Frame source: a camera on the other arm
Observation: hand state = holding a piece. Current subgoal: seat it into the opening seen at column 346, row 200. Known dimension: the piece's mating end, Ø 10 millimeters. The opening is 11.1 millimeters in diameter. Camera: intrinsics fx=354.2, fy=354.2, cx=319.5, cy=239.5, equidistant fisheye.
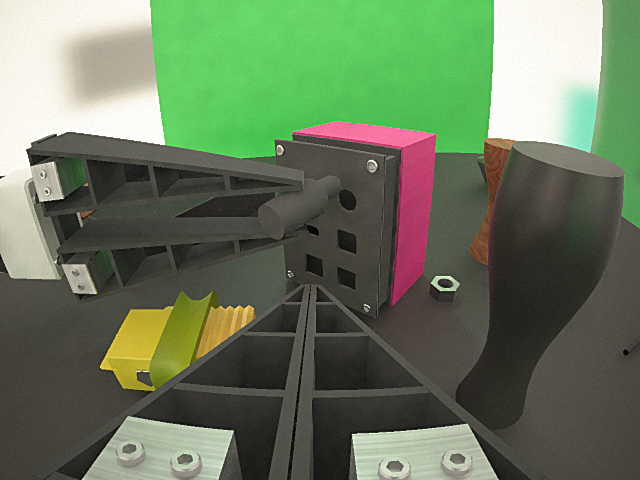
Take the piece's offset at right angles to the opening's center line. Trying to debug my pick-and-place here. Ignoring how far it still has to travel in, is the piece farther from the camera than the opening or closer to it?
Closer
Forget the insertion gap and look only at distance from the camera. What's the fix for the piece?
Move it away from the camera.
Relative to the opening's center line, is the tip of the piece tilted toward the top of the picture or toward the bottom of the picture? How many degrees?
Up, 4°
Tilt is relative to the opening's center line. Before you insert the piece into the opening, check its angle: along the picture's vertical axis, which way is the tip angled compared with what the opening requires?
Up
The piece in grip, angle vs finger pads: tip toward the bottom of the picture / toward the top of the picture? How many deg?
Up, 7°
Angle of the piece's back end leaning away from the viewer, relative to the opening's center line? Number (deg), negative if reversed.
6
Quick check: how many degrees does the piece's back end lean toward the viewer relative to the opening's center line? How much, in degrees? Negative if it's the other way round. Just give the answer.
-6
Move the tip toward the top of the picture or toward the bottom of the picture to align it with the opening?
Down
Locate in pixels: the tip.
[335, 183]
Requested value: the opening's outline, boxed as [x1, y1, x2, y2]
[337, 190, 355, 211]
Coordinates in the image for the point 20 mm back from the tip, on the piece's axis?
[305, 201]
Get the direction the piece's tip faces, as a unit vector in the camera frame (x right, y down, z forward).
[0.65, -0.47, 0.59]
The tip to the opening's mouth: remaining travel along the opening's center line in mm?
9.1 mm
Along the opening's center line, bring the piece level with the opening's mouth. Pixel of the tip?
[346, 178]
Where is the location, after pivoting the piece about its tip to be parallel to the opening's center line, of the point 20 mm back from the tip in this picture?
[306, 197]
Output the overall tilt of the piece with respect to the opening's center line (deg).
7°
